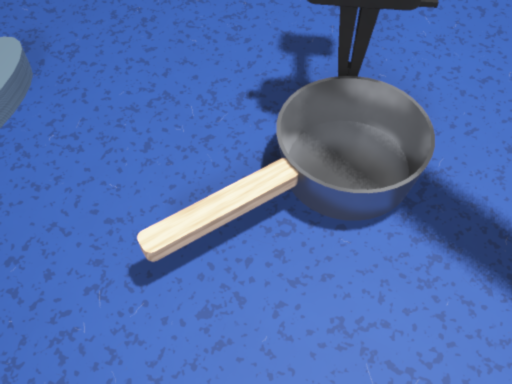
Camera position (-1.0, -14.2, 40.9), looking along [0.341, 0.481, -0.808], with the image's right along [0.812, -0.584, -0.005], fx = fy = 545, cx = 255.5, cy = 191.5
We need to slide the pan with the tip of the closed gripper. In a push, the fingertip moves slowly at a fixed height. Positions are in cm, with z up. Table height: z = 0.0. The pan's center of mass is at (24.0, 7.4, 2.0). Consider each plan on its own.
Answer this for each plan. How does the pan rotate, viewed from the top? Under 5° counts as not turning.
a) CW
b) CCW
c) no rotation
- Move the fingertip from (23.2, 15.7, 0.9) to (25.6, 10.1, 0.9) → a
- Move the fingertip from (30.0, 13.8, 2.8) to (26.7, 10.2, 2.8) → c
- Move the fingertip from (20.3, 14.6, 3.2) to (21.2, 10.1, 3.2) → b
